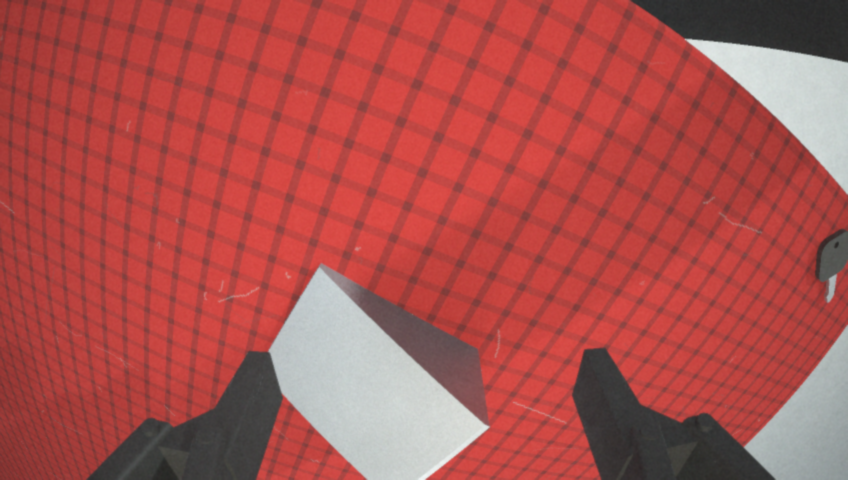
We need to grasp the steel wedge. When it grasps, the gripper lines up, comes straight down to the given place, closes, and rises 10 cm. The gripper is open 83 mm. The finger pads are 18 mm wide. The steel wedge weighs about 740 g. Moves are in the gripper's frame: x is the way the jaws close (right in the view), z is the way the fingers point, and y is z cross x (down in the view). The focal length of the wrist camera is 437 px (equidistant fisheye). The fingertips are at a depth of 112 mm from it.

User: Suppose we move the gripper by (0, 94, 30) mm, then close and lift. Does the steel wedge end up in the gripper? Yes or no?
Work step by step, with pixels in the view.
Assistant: Open fingertips: (338, 475) and (517, 474)
Their height above the table: 20 mm
Way in: clear.
Between the pads: nothing. They close 5 mm to the side of it.
Answer: No

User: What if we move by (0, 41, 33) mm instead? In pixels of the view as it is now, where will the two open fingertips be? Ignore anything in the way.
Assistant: (321, 394) and (533, 392)

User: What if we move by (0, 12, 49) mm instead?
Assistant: (317, 311) and (535, 309)

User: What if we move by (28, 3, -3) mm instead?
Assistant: (378, 396) and (665, 379)
